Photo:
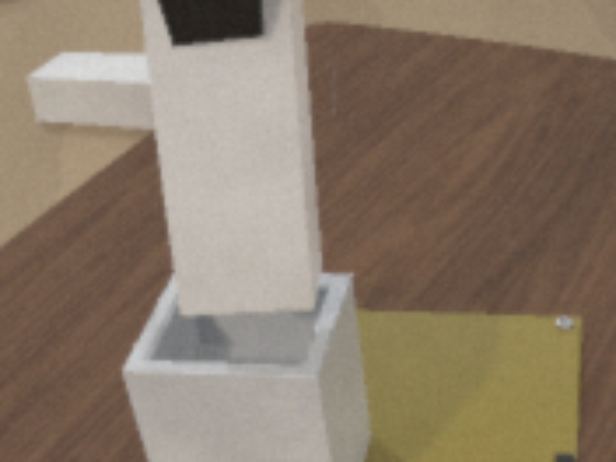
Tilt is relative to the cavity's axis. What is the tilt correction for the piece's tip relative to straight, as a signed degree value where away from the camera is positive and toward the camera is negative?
+9°
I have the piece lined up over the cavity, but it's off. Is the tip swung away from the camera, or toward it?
Toward the camera.
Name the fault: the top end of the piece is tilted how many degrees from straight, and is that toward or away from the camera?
9 degrees away from the camera
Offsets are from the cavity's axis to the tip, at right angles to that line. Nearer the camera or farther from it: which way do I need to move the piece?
Farther from it.
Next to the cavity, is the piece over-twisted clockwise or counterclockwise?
counterclockwise
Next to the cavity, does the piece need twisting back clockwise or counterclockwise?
clockwise
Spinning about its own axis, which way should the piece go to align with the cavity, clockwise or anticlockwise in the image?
It should go clockwise.
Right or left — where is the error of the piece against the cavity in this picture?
Right
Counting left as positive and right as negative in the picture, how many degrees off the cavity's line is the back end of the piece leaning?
-4°
